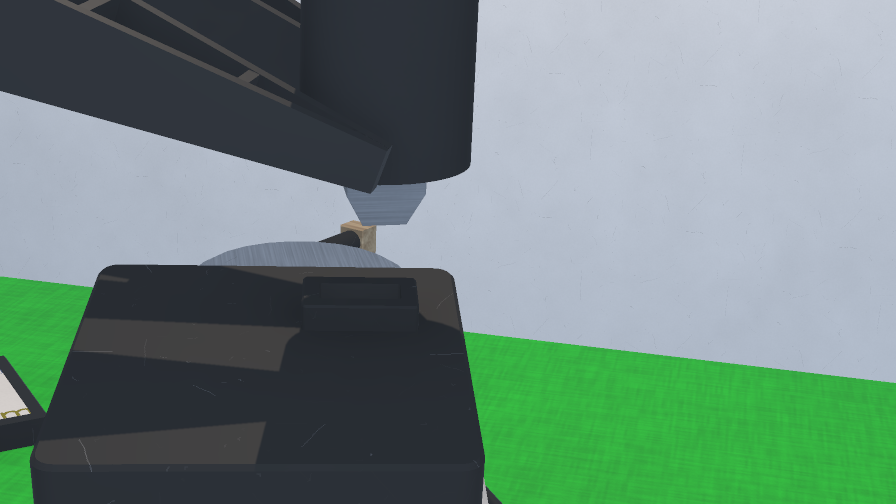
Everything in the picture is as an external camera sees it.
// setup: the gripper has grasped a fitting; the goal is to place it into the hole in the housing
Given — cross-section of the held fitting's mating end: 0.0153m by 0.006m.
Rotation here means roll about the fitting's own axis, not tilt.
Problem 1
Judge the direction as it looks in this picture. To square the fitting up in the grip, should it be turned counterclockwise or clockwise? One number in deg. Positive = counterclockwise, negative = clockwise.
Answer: -26.7
